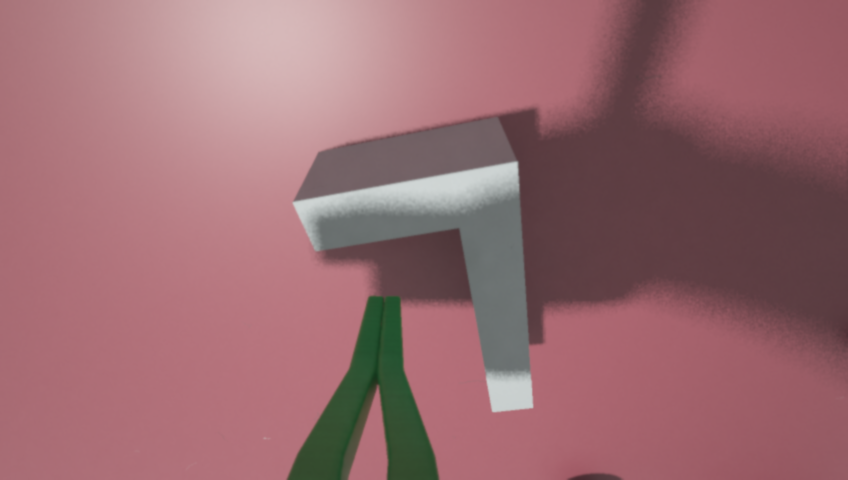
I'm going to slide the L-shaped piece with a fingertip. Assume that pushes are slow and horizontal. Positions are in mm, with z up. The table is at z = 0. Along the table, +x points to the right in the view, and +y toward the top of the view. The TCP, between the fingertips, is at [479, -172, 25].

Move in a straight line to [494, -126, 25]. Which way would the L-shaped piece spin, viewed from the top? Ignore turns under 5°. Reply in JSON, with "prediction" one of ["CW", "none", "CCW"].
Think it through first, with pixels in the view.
The push goes from [384, 307] to [439, 170].
In the view, it goes mostly up.
The center of mass is at [468, 263]. Projected to the push's height, it's at [471, 285].
The push's line passes left of the center of mass.
Pushing up, left of the center of mass, turns it clockwise.
Answer: {"prediction": "CW"}

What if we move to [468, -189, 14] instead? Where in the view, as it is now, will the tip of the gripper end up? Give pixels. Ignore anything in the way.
[358, 318]

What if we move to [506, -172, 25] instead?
[474, 307]
